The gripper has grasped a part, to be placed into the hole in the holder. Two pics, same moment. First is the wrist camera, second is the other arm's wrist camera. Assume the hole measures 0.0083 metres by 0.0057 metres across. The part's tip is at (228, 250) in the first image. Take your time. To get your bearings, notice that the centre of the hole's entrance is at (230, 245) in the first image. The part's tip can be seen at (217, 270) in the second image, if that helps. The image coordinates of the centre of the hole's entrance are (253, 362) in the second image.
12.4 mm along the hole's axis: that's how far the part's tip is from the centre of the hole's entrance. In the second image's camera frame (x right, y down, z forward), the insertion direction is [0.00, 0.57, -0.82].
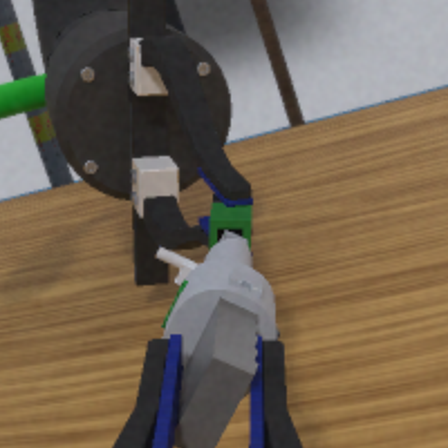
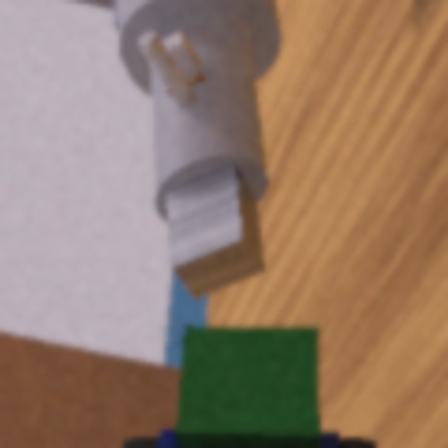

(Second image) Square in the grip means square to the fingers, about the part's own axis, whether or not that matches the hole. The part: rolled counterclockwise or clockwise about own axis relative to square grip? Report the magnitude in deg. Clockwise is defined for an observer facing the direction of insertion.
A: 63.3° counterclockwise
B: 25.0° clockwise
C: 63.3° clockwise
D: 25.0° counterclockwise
B
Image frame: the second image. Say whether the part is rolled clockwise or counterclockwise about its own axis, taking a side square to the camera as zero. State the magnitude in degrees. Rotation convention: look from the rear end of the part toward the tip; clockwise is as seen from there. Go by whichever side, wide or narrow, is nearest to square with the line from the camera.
23.7° clockwise
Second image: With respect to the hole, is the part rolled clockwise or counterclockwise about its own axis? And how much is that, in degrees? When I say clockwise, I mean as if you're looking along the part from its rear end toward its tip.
25.0° clockwise
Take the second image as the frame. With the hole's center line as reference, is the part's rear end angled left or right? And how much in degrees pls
5.6° left
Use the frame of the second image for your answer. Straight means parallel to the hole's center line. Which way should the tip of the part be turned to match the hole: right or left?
Left
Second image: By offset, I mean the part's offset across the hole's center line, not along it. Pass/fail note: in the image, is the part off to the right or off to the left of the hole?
Off to the left
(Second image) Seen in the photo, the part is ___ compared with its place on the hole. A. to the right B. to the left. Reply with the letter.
B
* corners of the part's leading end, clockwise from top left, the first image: (225, 229), (247, 239), (231, 271), (209, 261)
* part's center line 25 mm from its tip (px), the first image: (224, 286)
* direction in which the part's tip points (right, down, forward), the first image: [0.01, -0.11, 0.99]
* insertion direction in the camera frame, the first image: [0.01, -0.21, 0.98]
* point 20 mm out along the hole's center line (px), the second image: (258, 220)
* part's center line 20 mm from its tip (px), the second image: (207, 145)
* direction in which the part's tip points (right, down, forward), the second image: [0.10, 0.57, -0.82]
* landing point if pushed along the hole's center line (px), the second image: (211, 361)
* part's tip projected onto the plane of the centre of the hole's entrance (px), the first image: (230, 230)
